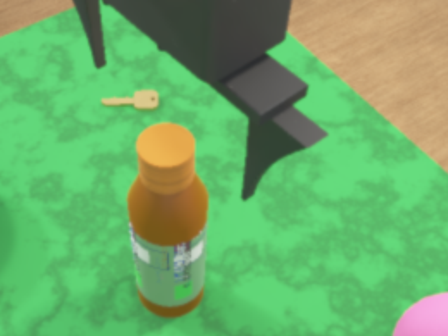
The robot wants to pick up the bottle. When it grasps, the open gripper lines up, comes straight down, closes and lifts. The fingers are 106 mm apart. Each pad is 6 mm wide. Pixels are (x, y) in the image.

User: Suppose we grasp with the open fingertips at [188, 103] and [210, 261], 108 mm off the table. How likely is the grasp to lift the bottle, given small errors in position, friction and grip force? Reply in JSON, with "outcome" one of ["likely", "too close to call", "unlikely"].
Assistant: {"outcome": "unlikely"}
